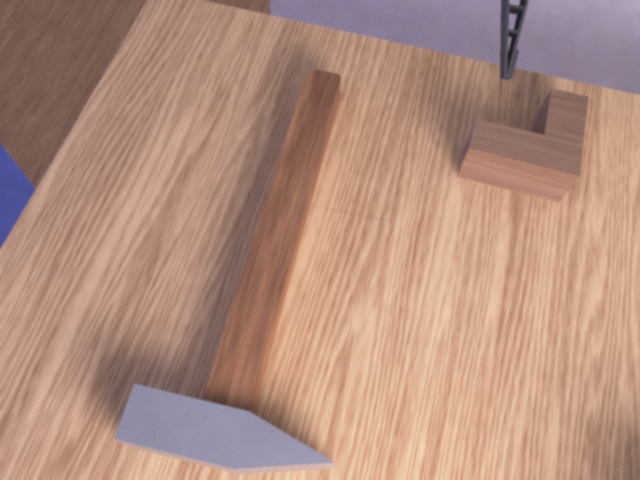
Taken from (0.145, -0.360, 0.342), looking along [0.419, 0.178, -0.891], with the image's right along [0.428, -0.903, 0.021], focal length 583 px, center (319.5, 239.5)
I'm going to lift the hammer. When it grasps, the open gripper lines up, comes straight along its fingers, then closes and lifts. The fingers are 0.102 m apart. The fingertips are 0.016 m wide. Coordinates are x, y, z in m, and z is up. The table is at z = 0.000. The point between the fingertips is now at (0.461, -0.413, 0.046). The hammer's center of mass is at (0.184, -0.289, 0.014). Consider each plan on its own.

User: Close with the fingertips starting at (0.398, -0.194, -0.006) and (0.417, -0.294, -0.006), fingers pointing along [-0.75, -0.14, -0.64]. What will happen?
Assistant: A finger hits the table on the way in.

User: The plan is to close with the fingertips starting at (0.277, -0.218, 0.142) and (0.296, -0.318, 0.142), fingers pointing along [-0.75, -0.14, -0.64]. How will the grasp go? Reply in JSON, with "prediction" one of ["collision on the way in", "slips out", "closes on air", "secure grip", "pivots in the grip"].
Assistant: {"prediction": "closes on air"}
